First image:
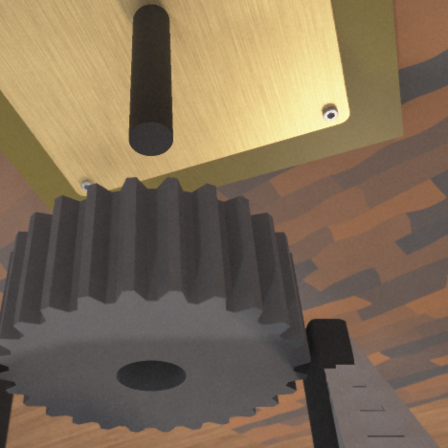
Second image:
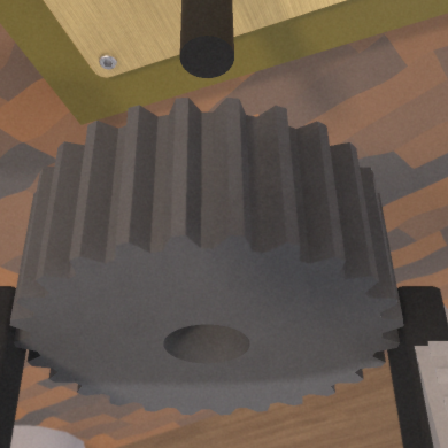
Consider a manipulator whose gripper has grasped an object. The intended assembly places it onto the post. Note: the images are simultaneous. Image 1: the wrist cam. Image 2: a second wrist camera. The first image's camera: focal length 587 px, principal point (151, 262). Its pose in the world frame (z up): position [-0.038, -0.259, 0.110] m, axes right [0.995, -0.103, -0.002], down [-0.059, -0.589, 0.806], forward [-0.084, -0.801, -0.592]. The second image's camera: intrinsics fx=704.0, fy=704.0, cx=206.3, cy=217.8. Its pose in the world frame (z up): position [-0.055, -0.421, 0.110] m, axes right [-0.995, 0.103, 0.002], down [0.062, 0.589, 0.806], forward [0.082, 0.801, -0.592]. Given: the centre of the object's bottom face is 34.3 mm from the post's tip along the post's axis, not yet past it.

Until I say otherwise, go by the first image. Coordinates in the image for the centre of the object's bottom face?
(151, 274)

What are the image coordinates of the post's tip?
(150, 139)

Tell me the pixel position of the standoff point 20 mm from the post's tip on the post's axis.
(150, 212)

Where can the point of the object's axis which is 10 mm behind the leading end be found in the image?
(151, 325)

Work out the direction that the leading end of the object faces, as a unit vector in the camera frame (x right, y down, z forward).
[0.00, -0.81, 0.59]

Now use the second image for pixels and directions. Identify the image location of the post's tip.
(207, 57)

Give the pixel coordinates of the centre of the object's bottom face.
(206, 221)

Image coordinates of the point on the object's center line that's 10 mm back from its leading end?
(206, 282)

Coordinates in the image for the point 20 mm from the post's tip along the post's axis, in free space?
(207, 145)

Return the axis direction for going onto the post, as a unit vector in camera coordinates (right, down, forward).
[0.00, -0.81, 0.59]

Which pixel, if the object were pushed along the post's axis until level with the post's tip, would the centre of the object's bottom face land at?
(206, 57)

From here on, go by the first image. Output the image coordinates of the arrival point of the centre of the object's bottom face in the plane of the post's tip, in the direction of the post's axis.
(151, 139)

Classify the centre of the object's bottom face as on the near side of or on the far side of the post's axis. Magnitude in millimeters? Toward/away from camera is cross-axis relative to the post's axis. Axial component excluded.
0.0 mm
